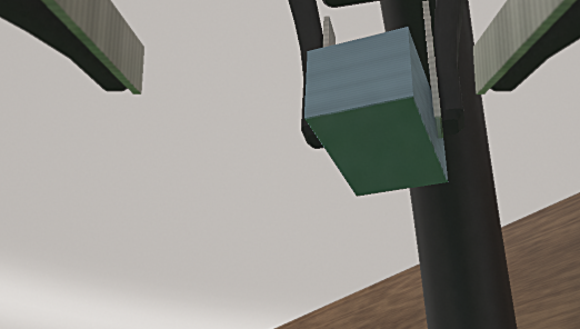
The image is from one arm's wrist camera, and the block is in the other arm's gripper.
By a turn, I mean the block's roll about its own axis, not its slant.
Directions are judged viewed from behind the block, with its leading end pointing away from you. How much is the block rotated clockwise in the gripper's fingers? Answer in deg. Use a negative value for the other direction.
7.8
